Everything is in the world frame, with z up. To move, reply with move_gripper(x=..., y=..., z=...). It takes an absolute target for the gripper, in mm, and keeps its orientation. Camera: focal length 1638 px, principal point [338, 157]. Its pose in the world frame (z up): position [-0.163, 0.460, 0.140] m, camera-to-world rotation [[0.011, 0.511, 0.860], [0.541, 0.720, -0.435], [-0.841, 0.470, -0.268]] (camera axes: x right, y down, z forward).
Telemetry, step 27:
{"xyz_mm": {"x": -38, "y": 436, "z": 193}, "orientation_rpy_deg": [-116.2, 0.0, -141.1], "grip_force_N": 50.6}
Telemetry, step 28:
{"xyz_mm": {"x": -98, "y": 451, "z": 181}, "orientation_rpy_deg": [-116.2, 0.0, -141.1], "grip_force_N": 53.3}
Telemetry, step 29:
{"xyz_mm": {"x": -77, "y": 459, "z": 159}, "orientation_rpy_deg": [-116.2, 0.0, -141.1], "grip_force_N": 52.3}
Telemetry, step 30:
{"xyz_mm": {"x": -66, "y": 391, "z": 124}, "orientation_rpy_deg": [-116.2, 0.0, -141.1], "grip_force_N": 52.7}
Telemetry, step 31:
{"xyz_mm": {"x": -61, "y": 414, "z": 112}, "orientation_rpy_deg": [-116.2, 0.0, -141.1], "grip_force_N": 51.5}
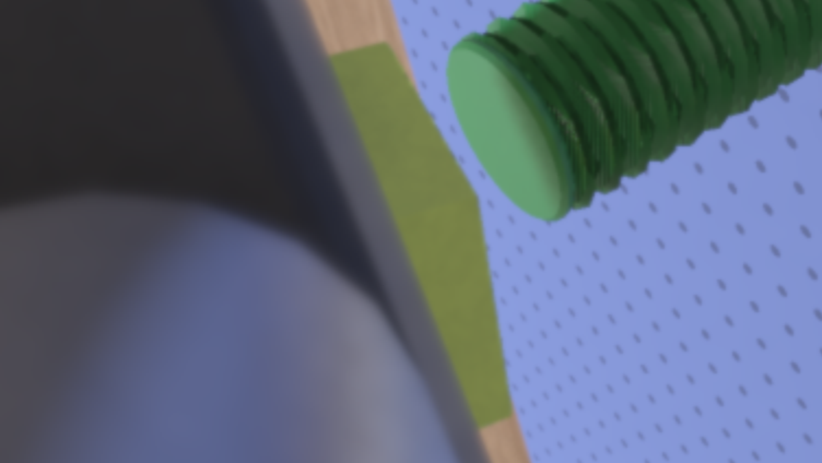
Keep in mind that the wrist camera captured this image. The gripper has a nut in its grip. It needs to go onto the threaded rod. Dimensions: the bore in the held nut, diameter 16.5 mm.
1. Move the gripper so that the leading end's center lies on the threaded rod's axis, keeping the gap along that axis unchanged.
move_gripper(x=-56, y=407, z=112)
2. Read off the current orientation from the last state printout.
[-116.2, 0.0, -141.1]
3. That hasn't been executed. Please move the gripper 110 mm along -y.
move_gripper(x=-61, y=304, z=112)
